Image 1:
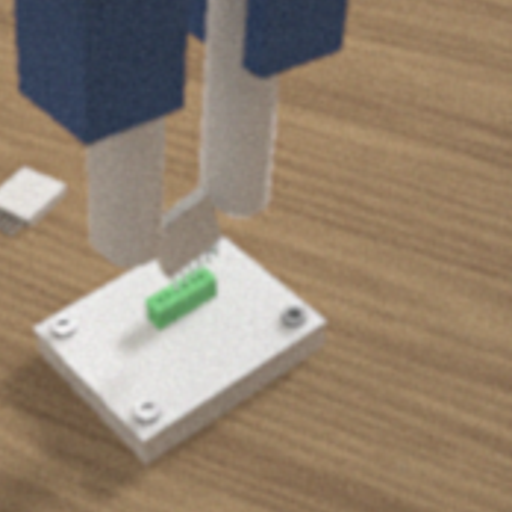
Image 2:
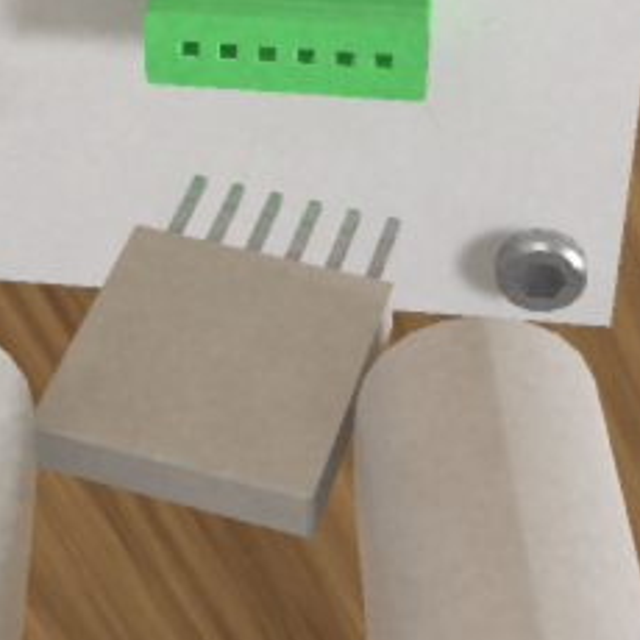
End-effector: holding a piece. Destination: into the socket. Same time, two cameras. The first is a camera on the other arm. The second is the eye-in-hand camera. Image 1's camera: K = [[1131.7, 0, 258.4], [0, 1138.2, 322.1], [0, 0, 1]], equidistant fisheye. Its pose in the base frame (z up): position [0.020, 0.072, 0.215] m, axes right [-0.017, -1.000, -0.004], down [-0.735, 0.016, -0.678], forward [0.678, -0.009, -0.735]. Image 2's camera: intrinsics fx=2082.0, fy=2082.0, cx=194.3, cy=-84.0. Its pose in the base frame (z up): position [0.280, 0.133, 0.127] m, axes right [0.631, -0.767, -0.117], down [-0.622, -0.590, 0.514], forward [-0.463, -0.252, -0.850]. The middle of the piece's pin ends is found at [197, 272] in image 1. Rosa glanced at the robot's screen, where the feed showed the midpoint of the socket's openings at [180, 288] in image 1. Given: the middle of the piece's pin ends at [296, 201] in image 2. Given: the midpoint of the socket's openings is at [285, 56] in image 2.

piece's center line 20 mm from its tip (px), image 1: [180, 221]
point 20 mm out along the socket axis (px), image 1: [176, 228]
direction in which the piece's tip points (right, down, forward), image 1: [0.14, 0.53, 0.83]
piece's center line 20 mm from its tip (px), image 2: [192, 428]
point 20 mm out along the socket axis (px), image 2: [257, 256]
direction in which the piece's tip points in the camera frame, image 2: [0.33, -0.53, 0.79]
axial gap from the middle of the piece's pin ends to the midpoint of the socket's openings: 8.4 mm
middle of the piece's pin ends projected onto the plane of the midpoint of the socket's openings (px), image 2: [305, 121]
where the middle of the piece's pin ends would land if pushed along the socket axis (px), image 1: [198, 296]

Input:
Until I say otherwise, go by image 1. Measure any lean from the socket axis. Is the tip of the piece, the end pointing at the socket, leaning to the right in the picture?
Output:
Yes

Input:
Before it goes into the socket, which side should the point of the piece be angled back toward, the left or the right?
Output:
It should be angled back toward the left.

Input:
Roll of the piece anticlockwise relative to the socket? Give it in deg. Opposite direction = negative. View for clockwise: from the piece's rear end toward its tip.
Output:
0

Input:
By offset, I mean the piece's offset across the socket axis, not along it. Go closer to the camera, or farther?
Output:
Farther.

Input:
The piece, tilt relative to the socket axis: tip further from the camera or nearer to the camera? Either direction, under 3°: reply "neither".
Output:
further

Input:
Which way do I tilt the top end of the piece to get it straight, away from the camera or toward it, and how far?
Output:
Away from the camera, 9 degrees

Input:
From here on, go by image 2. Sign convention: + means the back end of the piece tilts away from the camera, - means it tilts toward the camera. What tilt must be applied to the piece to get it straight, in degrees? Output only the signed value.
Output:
-3

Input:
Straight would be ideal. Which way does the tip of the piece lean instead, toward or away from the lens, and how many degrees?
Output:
Toward the lens, 3°
